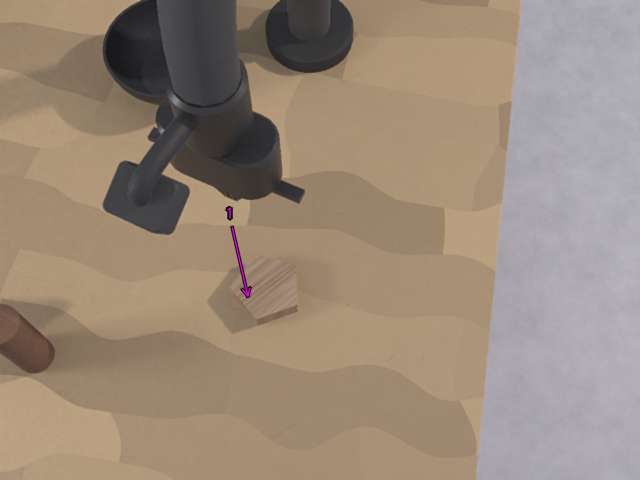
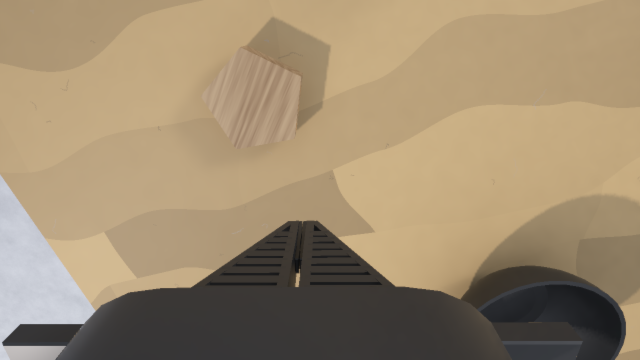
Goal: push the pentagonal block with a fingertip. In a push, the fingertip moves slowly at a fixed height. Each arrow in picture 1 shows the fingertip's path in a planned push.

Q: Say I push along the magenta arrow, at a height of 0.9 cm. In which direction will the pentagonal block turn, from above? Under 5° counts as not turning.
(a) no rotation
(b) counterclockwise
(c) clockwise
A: b
